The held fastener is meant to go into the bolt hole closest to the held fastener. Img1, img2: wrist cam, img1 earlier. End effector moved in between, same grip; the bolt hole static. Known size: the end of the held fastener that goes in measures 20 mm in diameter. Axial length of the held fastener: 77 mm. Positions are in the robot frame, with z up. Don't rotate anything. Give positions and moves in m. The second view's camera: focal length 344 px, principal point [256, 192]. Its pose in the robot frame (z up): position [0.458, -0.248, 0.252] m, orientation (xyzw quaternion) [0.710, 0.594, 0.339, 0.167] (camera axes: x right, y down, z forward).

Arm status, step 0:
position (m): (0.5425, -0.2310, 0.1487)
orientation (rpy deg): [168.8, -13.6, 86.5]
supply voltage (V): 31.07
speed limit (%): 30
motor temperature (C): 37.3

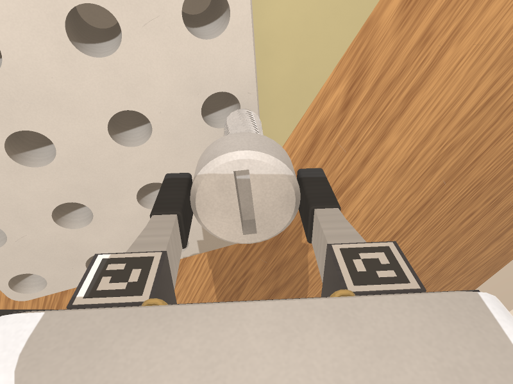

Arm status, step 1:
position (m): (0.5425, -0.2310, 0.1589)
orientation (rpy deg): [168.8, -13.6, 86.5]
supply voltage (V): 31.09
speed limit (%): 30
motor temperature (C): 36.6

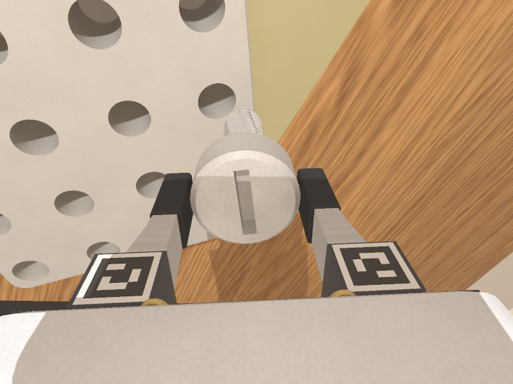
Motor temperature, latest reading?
36.6 C

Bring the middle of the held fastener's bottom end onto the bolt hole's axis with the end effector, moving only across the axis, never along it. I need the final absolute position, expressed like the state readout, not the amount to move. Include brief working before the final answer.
Now at (0.5425, -0.2310, 0.1589)
Move by (-0.0095, -0.0097, 0.0000)
x: 0.5425 - 0.0095 = 0.5330
y: -0.2310 - 0.0097 = -0.2407
z: 0.1589 + 0.0000 = 0.1589
Final answer: (0.5330, -0.2407, 0.1589)

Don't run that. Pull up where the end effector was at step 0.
(0.5425, -0.2310, 0.1487)
